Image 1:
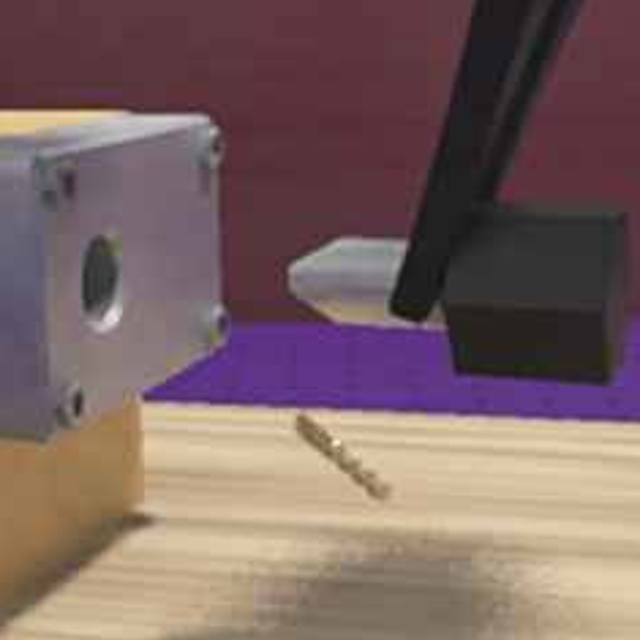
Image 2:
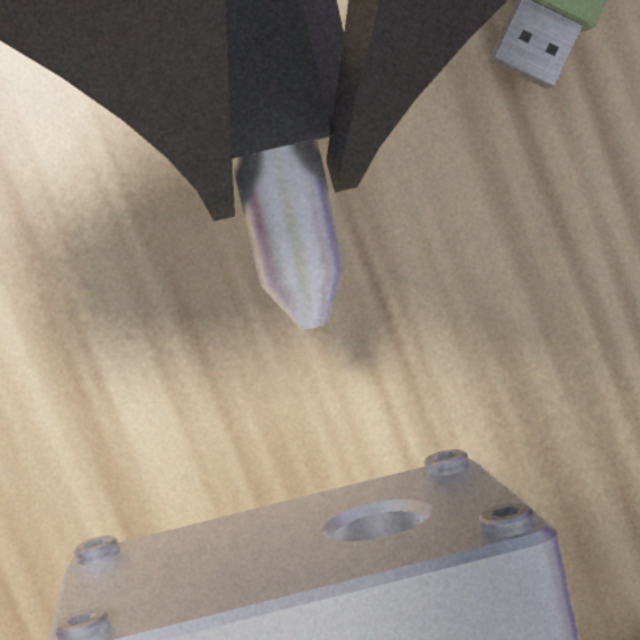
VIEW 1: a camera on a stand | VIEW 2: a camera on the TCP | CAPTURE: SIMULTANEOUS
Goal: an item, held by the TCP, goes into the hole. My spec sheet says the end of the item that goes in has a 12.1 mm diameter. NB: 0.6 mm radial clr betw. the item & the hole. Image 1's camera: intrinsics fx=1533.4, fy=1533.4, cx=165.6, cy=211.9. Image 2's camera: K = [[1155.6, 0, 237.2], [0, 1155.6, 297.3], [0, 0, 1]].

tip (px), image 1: [292, 278]
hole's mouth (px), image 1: [105, 279]
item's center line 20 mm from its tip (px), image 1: [428, 284]
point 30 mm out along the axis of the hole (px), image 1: [293, 288]
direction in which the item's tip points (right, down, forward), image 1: [-0.91, -0.03, 0.41]
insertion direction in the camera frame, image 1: [-0.91, -0.03, 0.41]
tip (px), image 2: [314, 325]
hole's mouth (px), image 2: [376, 519]
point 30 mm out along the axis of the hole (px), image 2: [329, 314]
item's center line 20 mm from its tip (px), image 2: [281, 183]
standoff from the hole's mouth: 29.1 mm
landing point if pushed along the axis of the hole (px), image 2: [360, 525]
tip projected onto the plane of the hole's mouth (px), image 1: [112, 270]

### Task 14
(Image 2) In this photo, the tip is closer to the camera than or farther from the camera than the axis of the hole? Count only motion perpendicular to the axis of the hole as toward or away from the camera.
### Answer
closer

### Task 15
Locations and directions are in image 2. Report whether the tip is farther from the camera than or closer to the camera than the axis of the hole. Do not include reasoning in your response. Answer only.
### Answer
closer
